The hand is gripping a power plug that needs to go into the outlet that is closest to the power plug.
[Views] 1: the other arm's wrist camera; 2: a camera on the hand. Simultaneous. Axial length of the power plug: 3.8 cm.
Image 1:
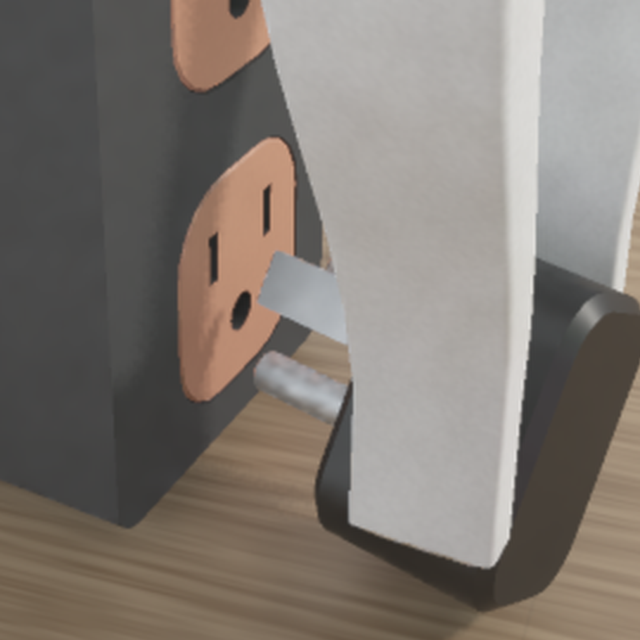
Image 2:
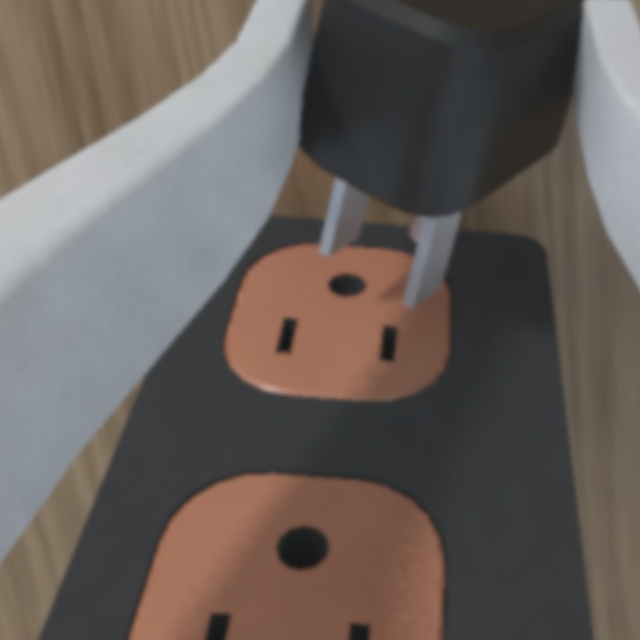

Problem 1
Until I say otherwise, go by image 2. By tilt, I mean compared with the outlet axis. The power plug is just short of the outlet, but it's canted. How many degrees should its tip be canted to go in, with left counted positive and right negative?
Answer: -9°
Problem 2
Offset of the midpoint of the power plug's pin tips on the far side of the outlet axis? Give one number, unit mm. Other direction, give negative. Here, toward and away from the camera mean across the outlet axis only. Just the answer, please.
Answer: 0
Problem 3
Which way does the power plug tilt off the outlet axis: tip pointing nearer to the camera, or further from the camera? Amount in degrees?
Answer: nearer, 1°
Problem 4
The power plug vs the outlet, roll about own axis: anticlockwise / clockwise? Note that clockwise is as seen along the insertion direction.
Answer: clockwise
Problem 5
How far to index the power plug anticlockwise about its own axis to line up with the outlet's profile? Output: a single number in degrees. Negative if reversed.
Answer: 31
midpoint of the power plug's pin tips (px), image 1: (280,320)
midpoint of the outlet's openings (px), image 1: (241,270)
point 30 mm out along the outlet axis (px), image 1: (470,340)
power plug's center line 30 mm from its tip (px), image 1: (504,425)
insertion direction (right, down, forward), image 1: [-0.90, -0.24, 0.38]
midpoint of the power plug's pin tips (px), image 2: (401,256)
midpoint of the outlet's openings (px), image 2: (342,313)
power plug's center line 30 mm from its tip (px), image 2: (457,41)
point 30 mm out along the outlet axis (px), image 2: (353,104)
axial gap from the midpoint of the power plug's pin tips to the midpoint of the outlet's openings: 9 mm
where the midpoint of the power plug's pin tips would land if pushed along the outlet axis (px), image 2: (397,317)
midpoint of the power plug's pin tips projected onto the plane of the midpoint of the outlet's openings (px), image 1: (210,298)
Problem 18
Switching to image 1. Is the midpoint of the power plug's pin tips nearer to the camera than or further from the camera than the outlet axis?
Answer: nearer
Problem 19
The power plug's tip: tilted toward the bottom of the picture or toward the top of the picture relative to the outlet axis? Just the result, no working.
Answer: up
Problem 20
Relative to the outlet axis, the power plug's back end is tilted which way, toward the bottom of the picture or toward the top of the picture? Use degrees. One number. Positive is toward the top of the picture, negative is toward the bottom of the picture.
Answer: -6
